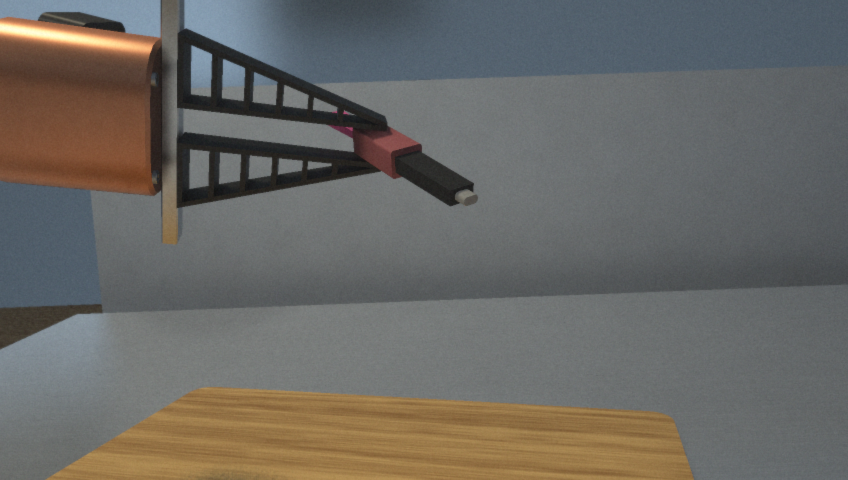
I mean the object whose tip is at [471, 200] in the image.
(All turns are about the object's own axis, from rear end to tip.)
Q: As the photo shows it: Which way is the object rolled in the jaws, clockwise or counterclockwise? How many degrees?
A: counterclockwise, 13°
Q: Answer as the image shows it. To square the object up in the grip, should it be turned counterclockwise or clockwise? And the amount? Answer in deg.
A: clockwise, 13°
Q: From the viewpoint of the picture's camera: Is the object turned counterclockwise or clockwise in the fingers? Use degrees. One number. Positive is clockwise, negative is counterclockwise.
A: -13
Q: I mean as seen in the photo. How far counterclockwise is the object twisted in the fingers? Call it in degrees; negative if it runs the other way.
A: 13
